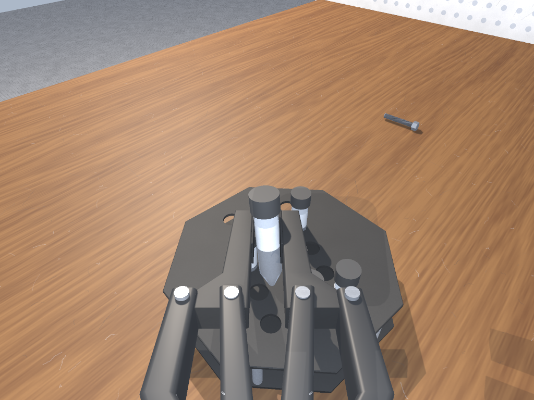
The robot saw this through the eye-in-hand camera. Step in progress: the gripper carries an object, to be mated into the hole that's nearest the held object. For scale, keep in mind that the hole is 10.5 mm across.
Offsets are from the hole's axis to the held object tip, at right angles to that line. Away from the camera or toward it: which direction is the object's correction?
Toward the camera.

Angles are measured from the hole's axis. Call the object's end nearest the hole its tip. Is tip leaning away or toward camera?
toward

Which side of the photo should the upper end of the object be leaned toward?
The right.

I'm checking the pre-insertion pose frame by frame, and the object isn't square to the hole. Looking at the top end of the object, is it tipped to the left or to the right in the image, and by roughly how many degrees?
To the left, about 4.2°
